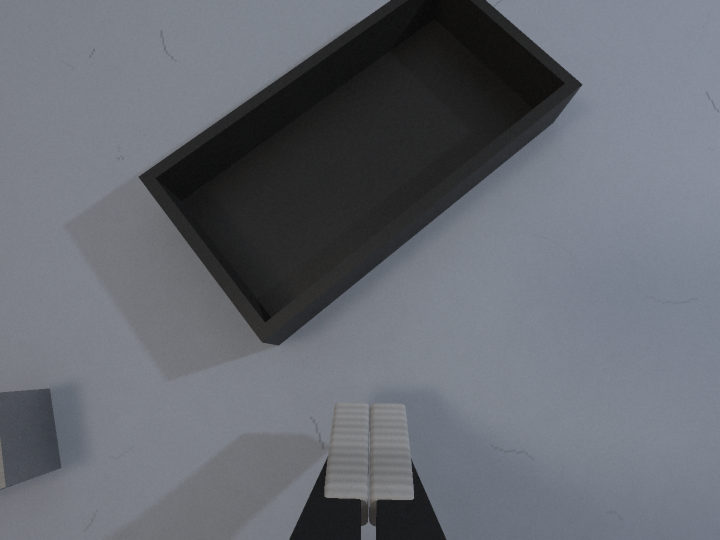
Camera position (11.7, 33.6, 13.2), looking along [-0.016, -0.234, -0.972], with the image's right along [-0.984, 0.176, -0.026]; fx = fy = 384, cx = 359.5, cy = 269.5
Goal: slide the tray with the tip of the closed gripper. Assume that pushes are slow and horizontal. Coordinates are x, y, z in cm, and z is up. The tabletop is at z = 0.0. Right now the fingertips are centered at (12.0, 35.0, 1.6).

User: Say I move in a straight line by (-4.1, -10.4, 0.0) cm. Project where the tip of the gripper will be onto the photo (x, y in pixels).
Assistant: (430, 84)

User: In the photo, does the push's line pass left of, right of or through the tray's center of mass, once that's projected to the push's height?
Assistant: Right of it

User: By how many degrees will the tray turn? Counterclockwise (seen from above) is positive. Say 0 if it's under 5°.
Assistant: 15
